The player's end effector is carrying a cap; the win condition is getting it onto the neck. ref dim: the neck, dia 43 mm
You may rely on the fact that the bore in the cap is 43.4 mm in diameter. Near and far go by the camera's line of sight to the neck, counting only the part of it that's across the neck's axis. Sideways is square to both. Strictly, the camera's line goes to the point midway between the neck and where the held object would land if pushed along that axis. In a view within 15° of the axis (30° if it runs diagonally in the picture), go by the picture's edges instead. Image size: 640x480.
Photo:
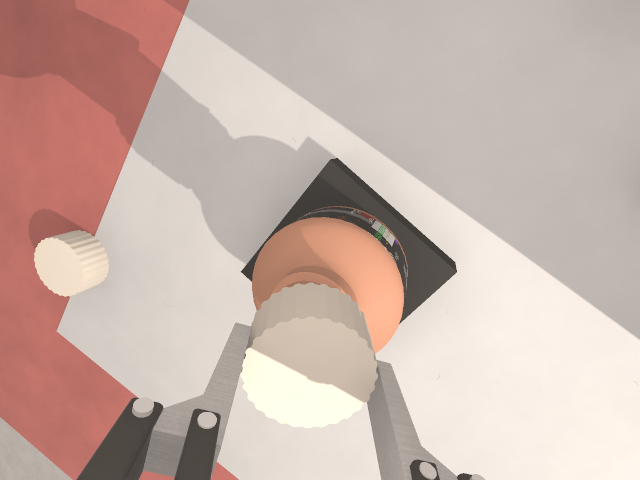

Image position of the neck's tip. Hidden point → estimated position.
(308, 316)

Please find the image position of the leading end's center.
(309, 335)

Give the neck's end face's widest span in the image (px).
89 px

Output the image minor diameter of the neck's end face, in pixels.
77 px

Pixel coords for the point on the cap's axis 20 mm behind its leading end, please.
(309, 367)

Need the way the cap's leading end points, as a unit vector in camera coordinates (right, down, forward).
[-0.02, -0.35, 0.94]

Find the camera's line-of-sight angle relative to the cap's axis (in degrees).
34.7 deg

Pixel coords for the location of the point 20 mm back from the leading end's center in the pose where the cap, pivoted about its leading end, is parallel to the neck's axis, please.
(293, 361)

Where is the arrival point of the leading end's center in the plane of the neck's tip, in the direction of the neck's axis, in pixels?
(322, 314)

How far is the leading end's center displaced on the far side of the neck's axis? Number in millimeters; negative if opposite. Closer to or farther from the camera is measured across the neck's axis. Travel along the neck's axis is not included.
-4.9

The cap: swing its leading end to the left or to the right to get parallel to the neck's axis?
Right

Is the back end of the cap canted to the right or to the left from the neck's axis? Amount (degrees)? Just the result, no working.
Right, 17.7 deg

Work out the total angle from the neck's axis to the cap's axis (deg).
18.1 deg
